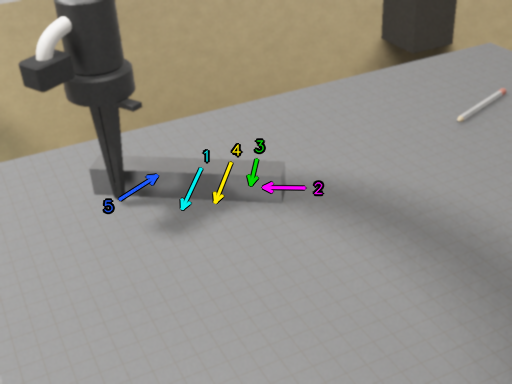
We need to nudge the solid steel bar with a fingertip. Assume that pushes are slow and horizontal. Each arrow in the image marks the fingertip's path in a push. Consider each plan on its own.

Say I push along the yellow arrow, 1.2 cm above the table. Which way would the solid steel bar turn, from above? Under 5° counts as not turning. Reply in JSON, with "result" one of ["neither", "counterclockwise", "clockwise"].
{"result": "clockwise"}

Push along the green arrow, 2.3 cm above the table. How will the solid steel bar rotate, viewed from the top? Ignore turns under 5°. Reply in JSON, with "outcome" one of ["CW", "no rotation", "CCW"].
{"outcome": "CW"}

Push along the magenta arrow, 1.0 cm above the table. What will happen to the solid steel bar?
It slides along with almost no turn.
